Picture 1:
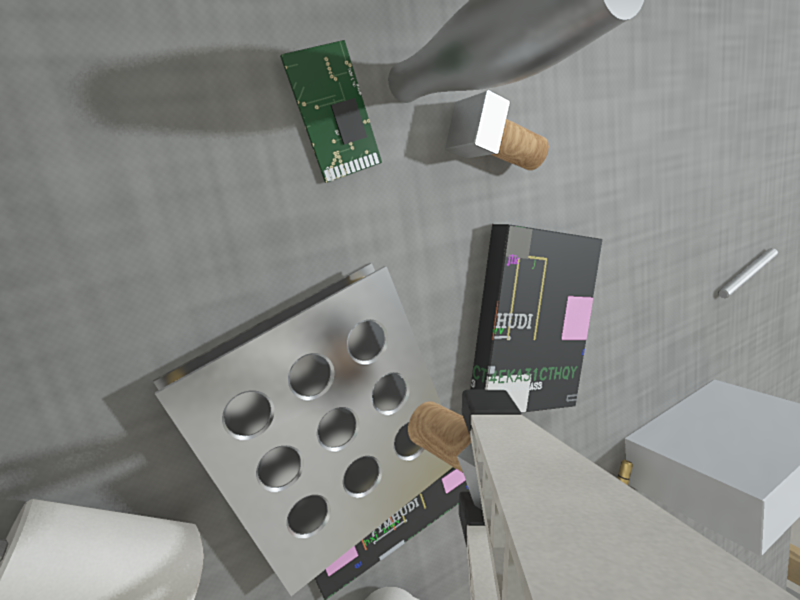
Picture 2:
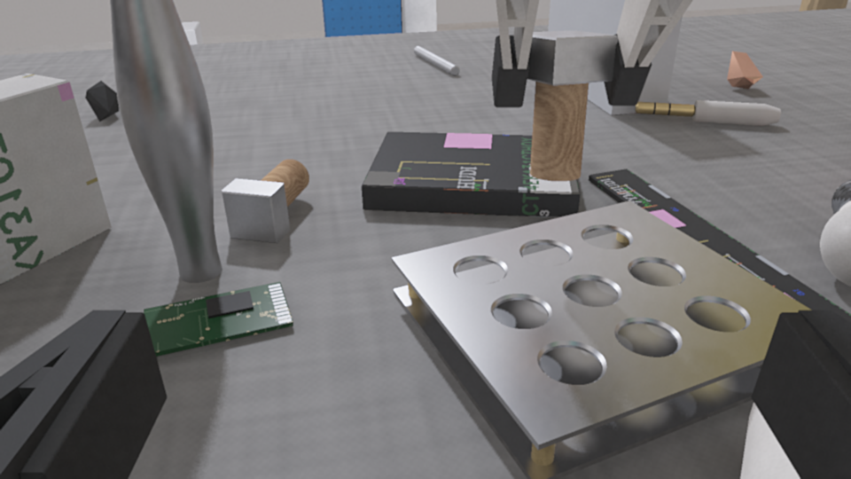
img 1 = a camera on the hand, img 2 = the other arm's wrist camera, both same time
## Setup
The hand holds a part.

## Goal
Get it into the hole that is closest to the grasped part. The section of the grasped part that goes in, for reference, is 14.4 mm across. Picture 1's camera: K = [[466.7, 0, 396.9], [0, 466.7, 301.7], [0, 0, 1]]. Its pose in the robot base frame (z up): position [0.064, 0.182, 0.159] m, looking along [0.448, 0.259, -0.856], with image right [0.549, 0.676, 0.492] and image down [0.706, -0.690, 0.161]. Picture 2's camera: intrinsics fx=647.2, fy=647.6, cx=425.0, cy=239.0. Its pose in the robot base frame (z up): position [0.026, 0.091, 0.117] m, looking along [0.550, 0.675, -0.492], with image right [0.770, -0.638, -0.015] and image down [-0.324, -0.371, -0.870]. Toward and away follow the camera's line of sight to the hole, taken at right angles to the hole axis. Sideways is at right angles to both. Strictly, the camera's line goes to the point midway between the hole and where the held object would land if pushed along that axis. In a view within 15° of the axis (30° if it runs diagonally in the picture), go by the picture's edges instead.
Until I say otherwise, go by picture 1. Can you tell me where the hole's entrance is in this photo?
[390, 393]
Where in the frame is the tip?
[425, 422]
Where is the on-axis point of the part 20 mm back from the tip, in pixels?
[470, 447]
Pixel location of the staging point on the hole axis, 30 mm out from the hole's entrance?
[435, 424]
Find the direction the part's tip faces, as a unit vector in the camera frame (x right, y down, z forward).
[-0.60, -0.16, 0.78]
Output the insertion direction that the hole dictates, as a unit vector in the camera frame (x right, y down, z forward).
[-0.49, -0.16, 0.86]
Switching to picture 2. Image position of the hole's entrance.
[546, 252]
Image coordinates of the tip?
[555, 174]
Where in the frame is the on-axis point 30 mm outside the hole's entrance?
[554, 163]
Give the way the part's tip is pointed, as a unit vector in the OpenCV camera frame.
[0.00, 0.93, 0.37]
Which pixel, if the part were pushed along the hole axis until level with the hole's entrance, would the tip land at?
[547, 255]
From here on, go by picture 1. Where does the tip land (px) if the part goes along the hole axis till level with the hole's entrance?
[385, 394]
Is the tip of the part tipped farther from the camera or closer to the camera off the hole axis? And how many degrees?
Closer, 6.2°
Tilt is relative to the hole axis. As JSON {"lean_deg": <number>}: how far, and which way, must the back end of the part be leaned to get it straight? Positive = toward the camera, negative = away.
{"lean_deg": 6.2}
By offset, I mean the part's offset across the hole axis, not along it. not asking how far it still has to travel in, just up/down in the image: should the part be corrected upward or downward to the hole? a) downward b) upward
b
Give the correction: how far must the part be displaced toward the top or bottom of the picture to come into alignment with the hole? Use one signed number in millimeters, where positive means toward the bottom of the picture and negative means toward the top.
-2 mm
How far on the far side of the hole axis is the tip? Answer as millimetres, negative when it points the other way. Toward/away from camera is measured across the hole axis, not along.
-2
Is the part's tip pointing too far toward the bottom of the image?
Yes
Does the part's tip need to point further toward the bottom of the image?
No
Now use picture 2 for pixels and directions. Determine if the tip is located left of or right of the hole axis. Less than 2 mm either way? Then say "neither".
neither
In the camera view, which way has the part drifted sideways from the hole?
To the right
